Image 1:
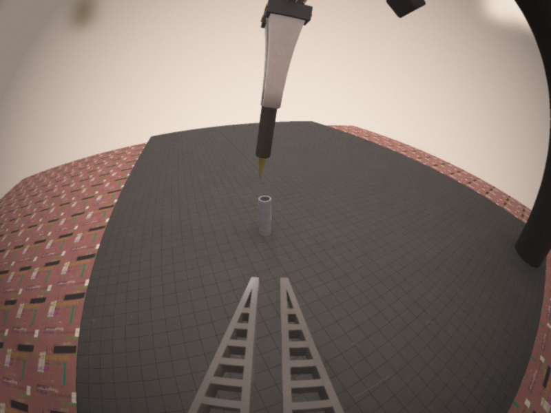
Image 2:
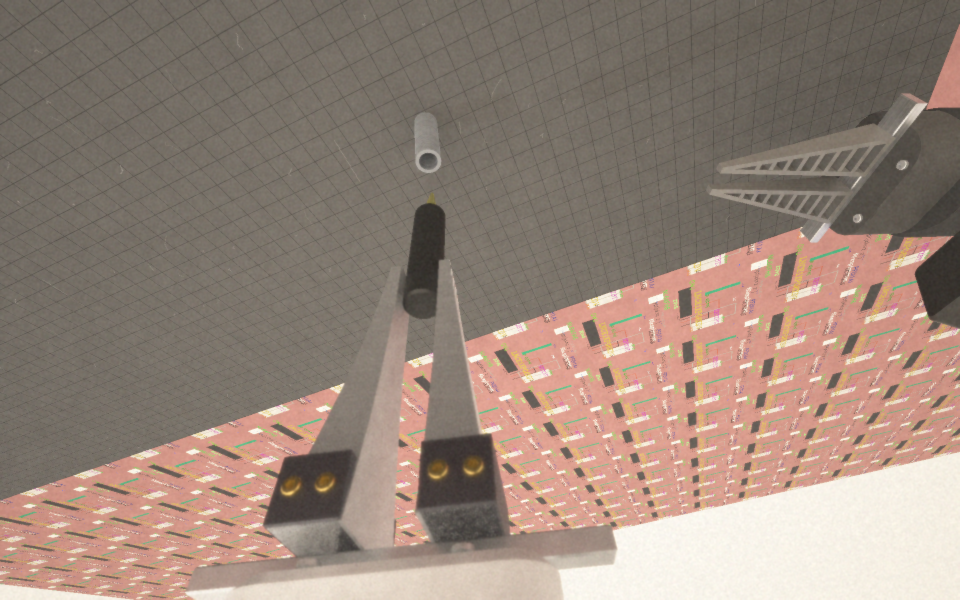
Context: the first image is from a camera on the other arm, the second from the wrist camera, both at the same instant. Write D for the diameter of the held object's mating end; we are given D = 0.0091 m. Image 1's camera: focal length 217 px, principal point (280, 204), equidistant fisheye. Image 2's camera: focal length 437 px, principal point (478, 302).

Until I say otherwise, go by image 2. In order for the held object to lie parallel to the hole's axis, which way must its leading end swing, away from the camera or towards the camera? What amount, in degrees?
6.8° towards

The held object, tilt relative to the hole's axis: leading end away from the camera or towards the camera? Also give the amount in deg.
6.8° away

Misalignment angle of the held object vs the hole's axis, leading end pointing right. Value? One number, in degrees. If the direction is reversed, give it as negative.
4.2

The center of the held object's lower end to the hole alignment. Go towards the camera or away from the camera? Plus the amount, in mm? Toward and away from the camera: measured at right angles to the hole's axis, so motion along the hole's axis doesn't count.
5.3 mm towards

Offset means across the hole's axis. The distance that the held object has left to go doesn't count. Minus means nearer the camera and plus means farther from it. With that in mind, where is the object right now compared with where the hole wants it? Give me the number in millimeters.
+5.3 mm

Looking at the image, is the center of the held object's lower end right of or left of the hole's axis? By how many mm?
0.8 mm right

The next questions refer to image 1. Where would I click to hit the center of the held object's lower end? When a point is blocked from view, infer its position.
(260, 178)

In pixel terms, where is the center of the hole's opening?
(264, 198)

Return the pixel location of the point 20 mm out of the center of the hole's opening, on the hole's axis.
(264, 183)

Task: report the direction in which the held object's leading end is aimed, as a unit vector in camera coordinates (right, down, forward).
[-0.15, 0.89, 0.43]

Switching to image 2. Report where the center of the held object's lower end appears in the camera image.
(432, 194)

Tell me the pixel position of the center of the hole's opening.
(428, 161)

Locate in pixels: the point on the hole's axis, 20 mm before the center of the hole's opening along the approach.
(429, 179)

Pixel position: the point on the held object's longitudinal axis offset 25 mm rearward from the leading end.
(430, 216)

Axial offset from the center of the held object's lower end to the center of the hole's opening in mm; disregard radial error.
26.5 mm

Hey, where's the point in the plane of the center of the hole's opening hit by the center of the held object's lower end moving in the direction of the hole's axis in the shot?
(430, 169)

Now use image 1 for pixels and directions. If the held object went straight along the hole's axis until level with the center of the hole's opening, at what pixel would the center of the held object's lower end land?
(260, 198)

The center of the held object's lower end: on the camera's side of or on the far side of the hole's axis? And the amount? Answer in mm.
0.6 mm to the camera's side
